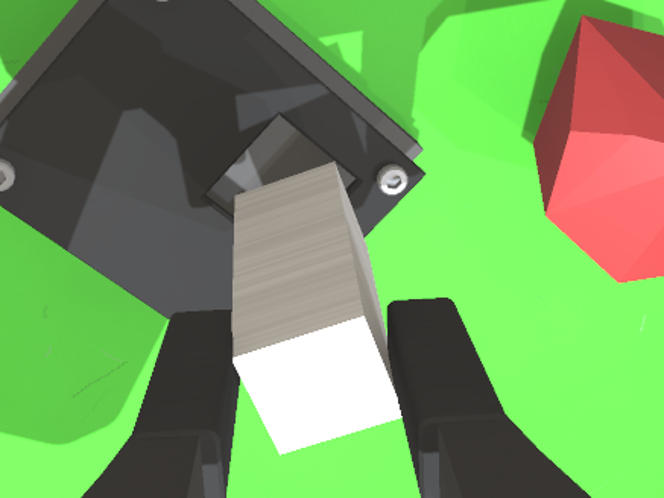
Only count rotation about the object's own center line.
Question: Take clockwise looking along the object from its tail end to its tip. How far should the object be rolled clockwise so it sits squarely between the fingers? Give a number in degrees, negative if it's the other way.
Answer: 17
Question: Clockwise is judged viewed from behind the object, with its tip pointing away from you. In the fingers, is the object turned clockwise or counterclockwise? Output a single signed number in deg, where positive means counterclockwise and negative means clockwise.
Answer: 17
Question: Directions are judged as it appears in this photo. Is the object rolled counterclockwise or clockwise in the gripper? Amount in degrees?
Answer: counterclockwise, 17°
